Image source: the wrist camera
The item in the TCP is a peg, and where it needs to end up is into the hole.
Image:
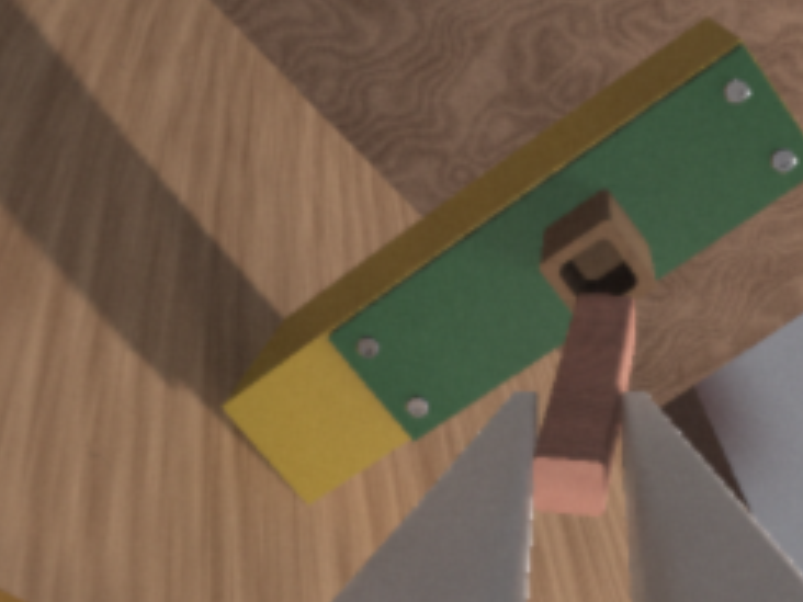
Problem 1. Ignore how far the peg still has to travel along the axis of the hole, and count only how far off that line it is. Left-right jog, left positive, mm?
0.8 mm
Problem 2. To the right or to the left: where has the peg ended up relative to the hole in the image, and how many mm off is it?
To the right, 0.8 mm
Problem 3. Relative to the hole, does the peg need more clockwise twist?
No.
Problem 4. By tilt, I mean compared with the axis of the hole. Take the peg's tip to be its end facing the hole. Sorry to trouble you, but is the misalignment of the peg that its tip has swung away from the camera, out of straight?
No
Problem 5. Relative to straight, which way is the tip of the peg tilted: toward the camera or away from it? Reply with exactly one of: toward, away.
toward
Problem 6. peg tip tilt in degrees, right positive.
9
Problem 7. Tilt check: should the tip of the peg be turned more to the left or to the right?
left
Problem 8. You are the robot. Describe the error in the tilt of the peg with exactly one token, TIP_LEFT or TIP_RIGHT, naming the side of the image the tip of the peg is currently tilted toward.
TIP_RIGHT
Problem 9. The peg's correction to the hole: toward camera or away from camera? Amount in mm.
Toward camera, 2.4 mm.
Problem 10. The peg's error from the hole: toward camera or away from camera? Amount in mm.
Away from camera, 2.4 mm.
